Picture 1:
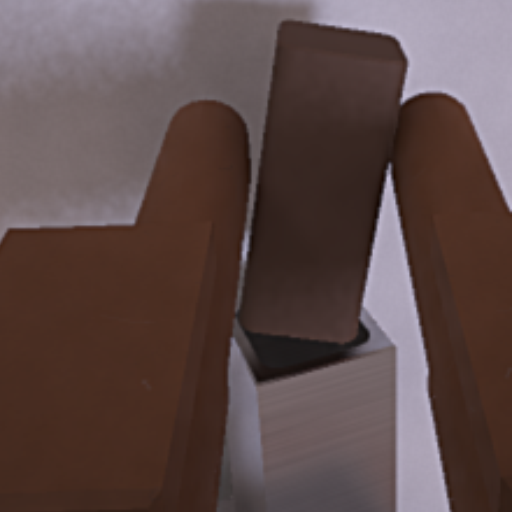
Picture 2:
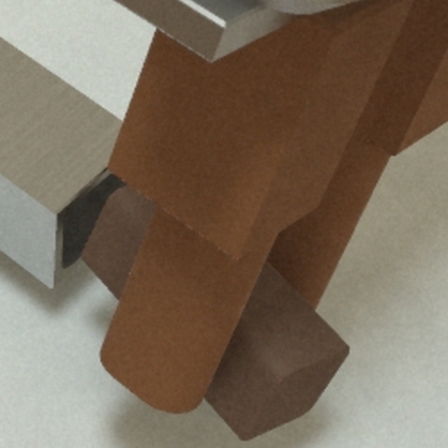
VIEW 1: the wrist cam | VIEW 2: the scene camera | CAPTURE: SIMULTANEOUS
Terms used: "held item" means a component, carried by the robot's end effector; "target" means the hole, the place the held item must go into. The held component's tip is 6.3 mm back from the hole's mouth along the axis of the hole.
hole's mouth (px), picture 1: (301, 324)
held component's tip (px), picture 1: (297, 308)
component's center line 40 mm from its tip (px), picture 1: (334, 83)
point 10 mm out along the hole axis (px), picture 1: (298, 276)
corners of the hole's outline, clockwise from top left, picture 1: (230, 308), (331, 282), (377, 341), (265, 372)
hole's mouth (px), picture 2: (97, 214)
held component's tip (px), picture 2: (130, 214)
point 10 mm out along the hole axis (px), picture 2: (137, 243)
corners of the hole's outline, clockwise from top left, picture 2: (63, 214), (134, 151), (128, 213), (60, 274)
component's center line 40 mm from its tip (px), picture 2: (270, 366)
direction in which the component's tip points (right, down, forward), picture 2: [-0.54, -0.66, 0.52]
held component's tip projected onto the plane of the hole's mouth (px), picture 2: (104, 196)
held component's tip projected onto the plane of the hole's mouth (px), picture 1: (299, 339)

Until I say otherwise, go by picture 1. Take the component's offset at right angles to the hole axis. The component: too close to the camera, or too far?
Too close

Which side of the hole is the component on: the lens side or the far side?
the lens side

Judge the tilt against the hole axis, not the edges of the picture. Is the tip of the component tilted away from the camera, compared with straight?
No

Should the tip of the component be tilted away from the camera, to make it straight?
Yes

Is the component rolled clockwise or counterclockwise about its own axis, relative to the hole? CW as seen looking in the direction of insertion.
clockwise

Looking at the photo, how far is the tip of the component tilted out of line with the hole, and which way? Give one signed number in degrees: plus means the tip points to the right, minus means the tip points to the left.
-10.9°

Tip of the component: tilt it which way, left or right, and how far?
10.9° to the right

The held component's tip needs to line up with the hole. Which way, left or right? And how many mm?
right, 1 mm
